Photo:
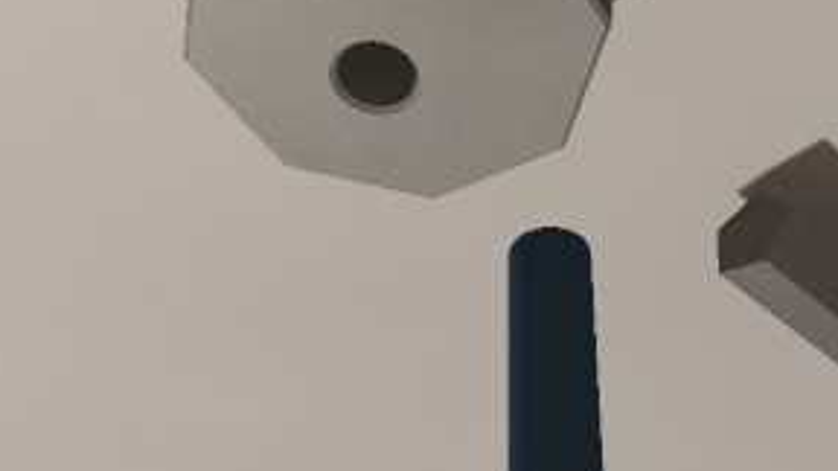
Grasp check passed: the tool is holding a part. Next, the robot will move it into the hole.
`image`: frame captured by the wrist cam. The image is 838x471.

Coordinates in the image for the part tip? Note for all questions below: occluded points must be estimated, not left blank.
(549, 250)
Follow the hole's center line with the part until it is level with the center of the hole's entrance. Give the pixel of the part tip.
(556, 133)
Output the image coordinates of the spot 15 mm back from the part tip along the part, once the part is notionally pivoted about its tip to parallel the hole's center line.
(543, 357)
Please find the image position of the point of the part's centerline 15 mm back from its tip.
(552, 358)
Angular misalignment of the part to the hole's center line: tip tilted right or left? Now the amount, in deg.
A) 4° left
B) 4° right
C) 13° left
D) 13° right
A
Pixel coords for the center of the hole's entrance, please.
(376, 78)
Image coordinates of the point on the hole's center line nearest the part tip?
(352, 194)
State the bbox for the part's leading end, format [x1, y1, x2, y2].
[515, 226, 583, 273]
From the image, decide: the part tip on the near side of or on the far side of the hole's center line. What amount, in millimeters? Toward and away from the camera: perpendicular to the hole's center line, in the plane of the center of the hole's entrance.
Far side, 4 mm
